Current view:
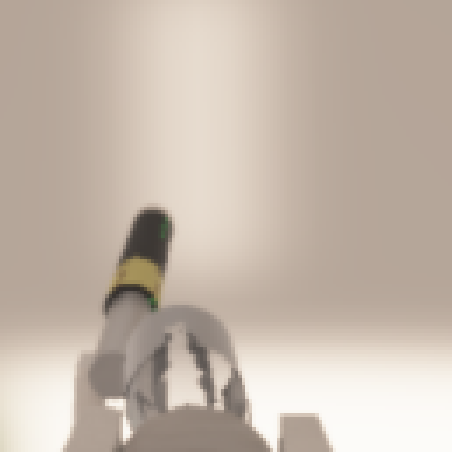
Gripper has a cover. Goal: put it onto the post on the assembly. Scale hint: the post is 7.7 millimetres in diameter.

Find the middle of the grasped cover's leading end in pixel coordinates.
[180, 357]

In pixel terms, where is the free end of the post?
[113, 376]

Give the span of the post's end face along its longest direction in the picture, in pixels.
51

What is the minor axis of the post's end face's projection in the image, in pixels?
48

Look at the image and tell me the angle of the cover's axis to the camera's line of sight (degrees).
16

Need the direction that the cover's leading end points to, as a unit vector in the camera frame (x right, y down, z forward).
[-0.05, -0.30, 0.95]

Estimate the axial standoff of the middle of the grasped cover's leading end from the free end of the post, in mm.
3.6

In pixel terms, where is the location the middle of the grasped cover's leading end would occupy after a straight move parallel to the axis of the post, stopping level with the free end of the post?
[180, 350]

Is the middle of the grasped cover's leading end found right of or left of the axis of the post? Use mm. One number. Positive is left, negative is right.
-9.3

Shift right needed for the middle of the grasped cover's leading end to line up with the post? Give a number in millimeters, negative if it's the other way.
-9.3

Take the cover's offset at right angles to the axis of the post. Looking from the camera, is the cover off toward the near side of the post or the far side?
Near side

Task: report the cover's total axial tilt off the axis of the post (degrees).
3
